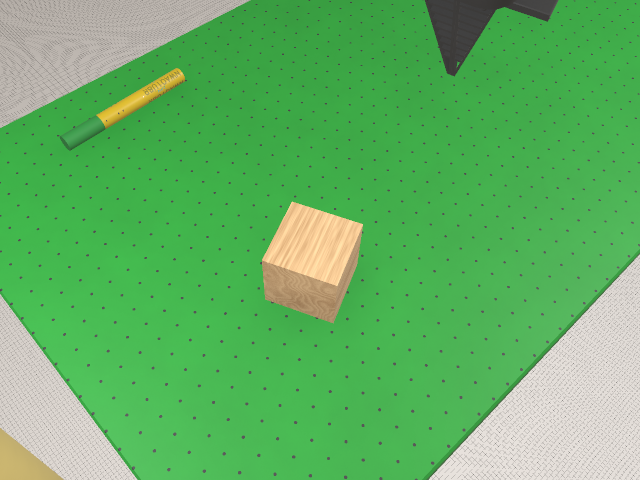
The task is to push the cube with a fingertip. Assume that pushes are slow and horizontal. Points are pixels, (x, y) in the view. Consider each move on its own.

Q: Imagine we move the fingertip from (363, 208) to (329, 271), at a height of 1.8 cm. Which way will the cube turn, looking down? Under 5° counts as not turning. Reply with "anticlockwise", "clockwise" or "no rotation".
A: clockwise

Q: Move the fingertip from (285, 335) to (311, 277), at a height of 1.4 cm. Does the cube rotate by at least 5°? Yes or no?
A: No

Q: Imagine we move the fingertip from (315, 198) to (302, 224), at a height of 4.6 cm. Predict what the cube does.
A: It slides, and turns counterclockwise by about 10° (seen from above).

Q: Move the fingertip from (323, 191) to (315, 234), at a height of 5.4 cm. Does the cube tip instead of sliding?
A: No.

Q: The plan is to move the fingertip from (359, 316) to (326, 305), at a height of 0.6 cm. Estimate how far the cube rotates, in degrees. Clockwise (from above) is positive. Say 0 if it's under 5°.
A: 26

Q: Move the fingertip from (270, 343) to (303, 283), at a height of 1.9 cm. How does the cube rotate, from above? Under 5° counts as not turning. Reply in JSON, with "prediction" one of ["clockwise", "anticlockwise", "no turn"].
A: {"prediction": "no turn"}

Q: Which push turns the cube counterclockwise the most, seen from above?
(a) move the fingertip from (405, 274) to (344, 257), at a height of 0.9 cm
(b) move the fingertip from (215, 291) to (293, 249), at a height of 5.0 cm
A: (a)
